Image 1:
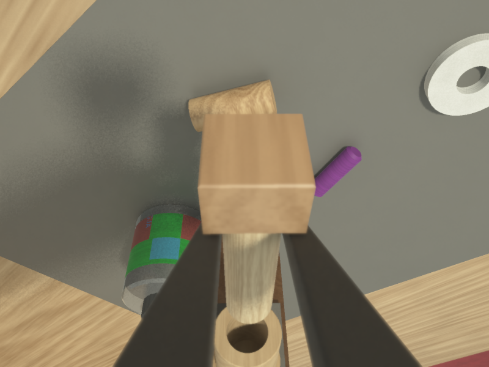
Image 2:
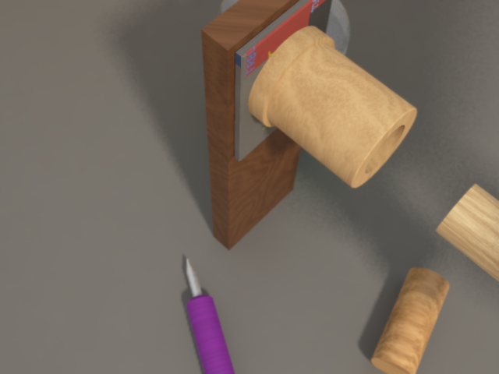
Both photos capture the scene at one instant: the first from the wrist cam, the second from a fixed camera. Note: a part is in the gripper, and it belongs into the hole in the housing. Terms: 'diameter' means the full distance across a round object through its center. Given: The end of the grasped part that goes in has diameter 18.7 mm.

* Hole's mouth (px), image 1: (247, 331)
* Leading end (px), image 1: (249, 301)
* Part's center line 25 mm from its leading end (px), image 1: (250, 270)
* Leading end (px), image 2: (455, 207)
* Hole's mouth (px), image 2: (385, 149)
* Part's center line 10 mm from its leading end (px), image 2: (482, 228)
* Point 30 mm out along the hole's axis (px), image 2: (462, 209)
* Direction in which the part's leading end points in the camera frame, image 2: [-0.72, -0.62, 0.29]
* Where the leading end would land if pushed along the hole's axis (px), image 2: (383, 151)
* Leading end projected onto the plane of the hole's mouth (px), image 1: (248, 329)
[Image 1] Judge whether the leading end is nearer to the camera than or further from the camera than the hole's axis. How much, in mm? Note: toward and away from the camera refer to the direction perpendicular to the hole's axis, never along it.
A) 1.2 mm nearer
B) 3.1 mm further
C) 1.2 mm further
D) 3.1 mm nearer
C
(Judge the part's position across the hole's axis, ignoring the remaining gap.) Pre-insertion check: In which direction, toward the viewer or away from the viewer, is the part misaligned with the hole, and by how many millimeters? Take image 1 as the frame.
Away from the viewer, 1.2 mm
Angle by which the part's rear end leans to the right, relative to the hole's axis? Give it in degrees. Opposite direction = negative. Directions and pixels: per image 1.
0
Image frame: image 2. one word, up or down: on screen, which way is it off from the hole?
down
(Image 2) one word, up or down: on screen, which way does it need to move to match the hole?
up
